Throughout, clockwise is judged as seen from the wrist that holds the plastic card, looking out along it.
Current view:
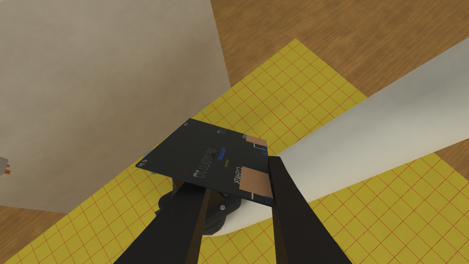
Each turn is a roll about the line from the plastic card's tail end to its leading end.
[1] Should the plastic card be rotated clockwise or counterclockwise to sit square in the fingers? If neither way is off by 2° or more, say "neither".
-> Counterclockwise
